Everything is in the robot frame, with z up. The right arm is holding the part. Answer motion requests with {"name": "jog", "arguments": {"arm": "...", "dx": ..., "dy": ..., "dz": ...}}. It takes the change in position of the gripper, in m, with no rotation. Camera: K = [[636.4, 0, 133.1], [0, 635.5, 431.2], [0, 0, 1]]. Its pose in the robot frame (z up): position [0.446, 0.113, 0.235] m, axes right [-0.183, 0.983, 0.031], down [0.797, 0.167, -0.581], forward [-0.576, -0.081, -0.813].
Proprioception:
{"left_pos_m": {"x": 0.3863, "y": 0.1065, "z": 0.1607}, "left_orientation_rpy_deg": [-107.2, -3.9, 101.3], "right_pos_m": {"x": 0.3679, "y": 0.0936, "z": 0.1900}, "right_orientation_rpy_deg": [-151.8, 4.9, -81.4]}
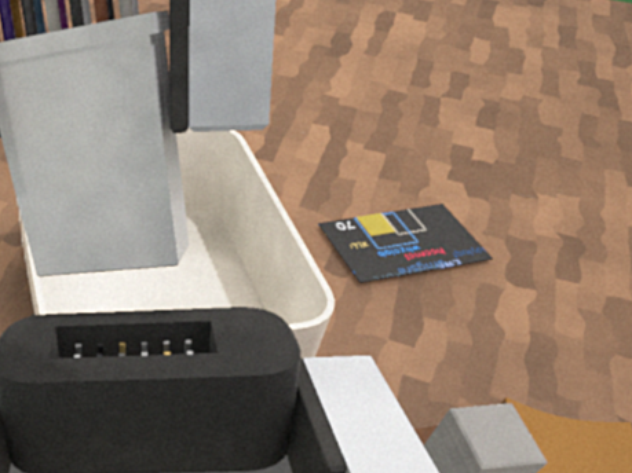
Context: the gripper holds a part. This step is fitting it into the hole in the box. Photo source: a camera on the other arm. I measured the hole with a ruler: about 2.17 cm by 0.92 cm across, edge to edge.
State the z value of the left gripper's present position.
0.1607 m
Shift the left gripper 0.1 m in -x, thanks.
{"name": "jog", "arguments": {"arm": "left", "dx": -0.1000, "dy": 0.0000, "dz": 0.0000}}
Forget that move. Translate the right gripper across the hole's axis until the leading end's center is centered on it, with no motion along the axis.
{"name": "jog", "arguments": {"arm": "right", "dx": 0.0120, "dy": 0.0047, "dz": 0.0044}}
